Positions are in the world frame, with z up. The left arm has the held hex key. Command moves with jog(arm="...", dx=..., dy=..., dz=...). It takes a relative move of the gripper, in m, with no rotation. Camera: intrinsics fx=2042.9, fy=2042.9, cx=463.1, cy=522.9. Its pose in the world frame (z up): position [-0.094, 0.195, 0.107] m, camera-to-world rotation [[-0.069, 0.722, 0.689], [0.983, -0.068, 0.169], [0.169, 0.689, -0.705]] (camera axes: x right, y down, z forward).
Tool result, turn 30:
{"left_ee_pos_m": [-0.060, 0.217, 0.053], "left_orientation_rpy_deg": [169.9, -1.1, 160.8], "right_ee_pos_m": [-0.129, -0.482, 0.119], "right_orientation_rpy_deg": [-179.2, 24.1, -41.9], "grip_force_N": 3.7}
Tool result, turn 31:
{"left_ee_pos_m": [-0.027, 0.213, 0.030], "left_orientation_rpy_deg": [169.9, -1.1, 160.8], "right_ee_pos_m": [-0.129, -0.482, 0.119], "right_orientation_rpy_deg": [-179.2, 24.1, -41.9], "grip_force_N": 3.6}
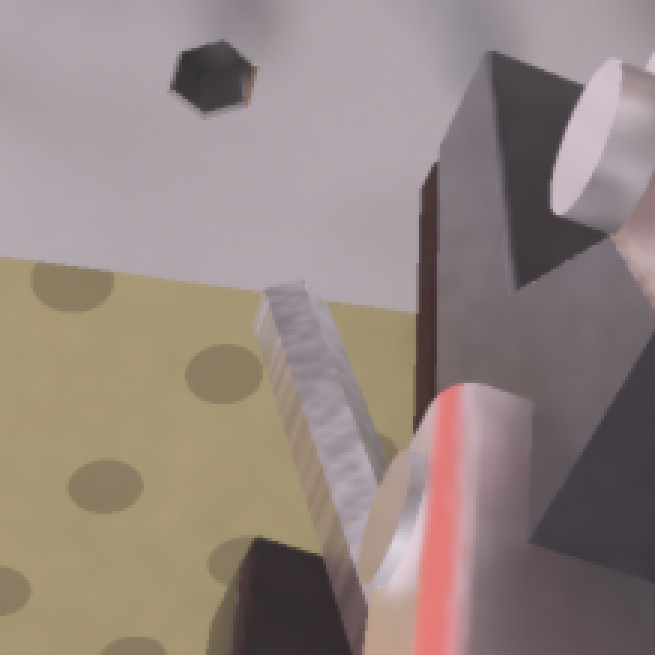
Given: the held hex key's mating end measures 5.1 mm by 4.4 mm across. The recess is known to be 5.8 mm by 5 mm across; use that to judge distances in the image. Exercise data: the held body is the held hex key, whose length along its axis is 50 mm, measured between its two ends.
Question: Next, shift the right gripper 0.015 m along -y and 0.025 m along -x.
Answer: jog(arm="right", dx=-0.025, dy=-0.015, dz=0.000)
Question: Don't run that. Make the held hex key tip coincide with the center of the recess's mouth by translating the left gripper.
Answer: jog(arm="left", dx=-0.007, dy=-0.003, dz=-0.018)
